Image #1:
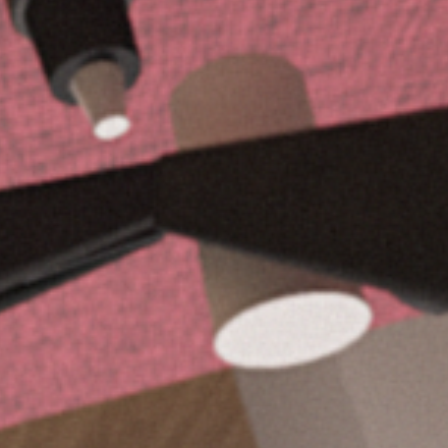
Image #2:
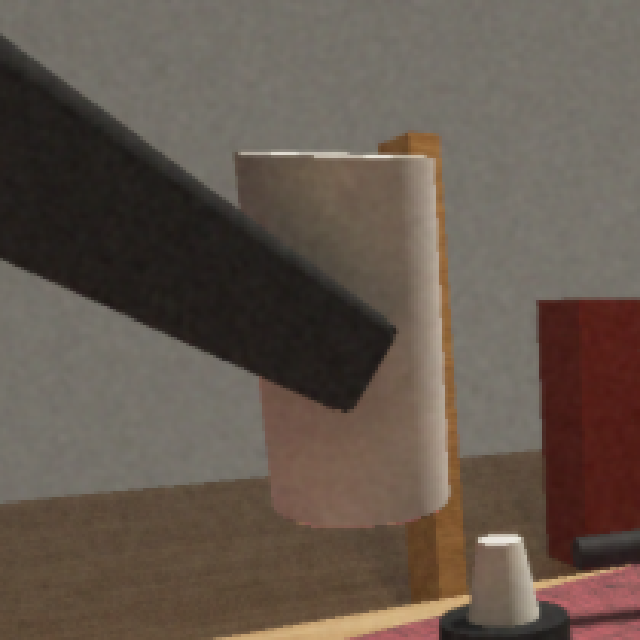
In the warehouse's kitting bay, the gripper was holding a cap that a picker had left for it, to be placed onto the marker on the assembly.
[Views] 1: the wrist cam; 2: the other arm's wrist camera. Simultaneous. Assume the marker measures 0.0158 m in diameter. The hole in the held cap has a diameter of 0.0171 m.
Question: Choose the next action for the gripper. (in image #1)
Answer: Tilt the cap's tail end 6.1 degrees right and 5.1 degrees away from the camera, pivoting on its leading end. Move the cap 18.0 mm left and 2.5 mm away from the camera. Then push it straight on.
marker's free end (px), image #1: (112, 127)
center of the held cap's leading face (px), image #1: (236, 95)
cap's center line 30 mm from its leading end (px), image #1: (281, 284)
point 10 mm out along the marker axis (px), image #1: (130, 187)
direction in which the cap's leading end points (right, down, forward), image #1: [-0.17, -0.85, 0.50]
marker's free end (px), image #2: (500, 539)
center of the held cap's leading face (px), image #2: (363, 500)
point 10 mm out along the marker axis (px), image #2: (495, 447)
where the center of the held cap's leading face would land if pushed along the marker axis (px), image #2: (365, 526)
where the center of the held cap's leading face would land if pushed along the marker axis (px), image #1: (229, 77)
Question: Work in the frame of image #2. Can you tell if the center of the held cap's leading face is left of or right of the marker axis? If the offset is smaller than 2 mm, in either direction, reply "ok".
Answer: left
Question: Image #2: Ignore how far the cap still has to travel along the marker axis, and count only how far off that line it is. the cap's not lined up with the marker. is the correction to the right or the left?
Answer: to the right
